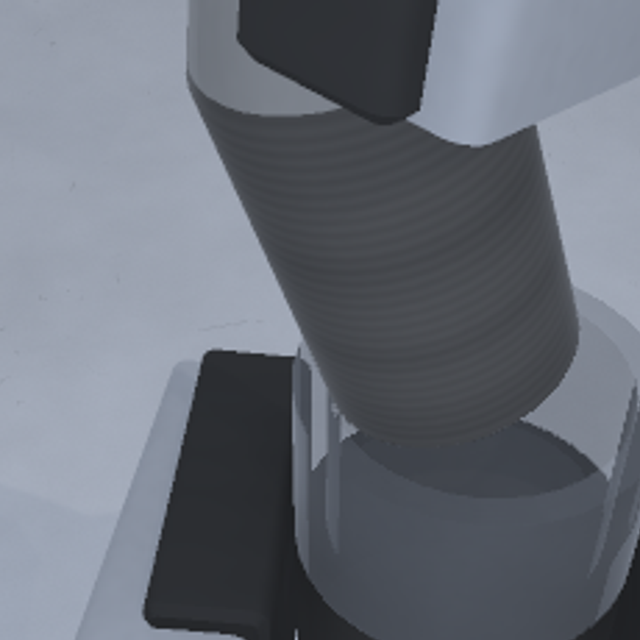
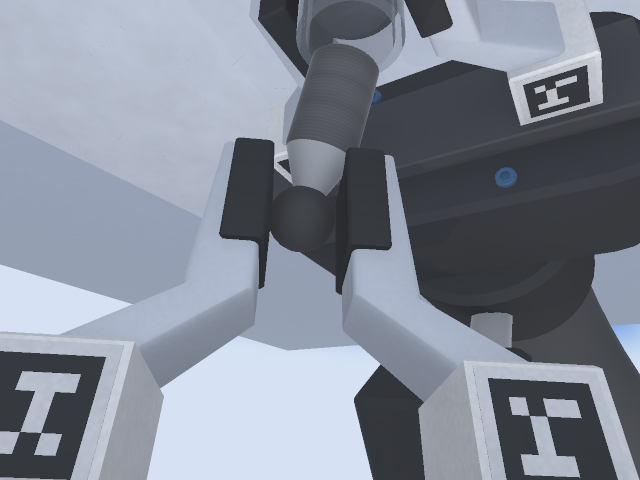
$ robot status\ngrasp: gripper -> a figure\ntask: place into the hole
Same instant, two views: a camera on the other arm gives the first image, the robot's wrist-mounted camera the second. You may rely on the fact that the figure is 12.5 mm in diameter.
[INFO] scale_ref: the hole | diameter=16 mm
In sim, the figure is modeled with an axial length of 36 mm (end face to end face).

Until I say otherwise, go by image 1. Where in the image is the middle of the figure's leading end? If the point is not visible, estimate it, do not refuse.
(453, 354)
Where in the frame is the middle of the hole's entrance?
(483, 383)
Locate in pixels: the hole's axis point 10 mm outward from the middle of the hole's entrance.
(505, 218)
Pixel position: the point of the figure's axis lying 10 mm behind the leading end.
(397, 189)
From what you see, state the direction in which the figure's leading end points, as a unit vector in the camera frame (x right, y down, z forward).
[0.22, 0.54, 0.81]
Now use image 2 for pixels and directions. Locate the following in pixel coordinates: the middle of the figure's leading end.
(346, 64)
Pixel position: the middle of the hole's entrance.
(350, 40)
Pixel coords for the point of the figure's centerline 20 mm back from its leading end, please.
(317, 164)
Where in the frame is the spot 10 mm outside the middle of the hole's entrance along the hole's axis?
(349, 82)
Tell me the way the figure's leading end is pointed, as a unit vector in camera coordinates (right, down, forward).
[0.26, -0.94, 0.21]
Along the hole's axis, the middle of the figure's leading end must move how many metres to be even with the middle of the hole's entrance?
0.003 m
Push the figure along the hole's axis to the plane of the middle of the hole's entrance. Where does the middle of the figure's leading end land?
(346, 50)
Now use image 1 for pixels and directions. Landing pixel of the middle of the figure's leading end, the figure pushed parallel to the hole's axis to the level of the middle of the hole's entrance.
(447, 404)
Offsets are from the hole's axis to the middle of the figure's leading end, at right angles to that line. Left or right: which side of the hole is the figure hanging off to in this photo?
left
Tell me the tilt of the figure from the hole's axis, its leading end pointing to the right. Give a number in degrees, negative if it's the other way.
17.7
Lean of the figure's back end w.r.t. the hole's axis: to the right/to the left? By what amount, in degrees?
17.7° left
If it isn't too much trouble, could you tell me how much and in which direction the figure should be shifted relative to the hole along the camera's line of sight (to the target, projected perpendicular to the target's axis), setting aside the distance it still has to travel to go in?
2 mm away from the camera
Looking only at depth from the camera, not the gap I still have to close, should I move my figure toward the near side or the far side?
Toward the far side.
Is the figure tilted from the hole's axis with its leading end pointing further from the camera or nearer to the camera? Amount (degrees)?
5.8° further
